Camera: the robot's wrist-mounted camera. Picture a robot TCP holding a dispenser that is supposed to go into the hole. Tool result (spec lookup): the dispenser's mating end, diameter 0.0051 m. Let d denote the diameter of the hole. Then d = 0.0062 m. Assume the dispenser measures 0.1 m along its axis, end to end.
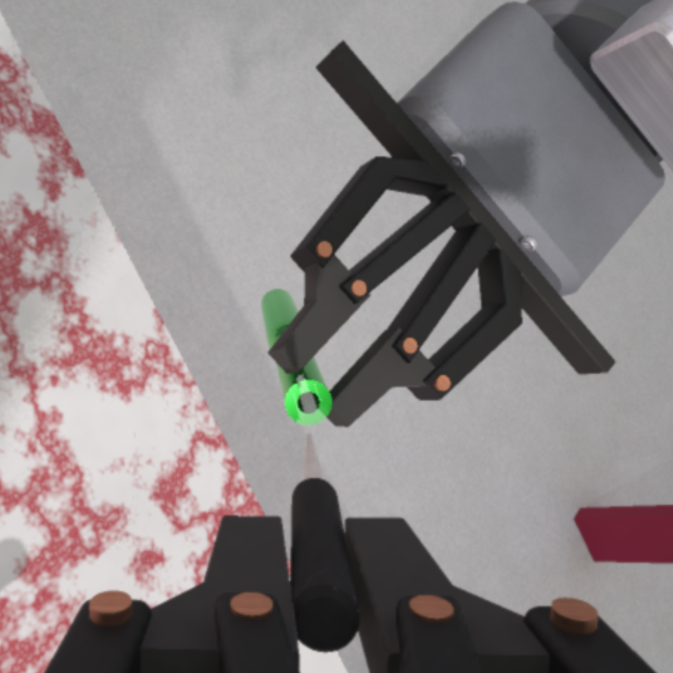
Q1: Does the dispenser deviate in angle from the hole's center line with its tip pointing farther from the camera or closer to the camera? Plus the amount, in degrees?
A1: Farther, 7.6°
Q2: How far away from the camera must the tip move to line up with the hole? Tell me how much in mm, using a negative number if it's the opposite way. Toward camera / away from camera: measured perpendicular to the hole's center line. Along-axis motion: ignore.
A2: -0.1
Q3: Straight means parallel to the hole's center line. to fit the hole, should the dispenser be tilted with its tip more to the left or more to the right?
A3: left
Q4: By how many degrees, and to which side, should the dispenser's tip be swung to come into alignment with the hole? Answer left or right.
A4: 2.2 degrees, left
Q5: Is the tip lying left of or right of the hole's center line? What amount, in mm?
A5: Left, 2.2 mm
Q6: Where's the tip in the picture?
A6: (309, 435)
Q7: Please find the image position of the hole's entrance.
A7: (308, 402)
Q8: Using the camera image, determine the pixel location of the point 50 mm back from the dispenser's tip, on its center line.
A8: (314, 496)
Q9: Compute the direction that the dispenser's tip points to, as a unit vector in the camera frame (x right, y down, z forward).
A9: [0.10, -0.06, 0.99]
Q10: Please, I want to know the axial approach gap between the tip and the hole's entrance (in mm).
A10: 25.2 mm
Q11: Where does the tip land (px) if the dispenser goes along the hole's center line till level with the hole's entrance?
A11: (300, 405)
